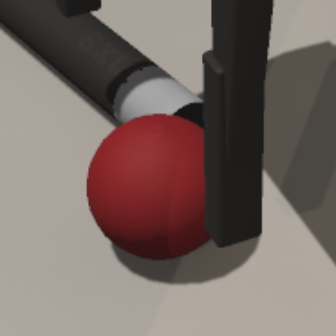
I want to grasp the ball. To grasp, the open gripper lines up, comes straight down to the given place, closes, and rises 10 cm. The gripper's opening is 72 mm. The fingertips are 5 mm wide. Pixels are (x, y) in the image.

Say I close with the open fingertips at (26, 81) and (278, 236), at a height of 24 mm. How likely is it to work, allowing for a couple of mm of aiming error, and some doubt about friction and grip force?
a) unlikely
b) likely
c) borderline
c
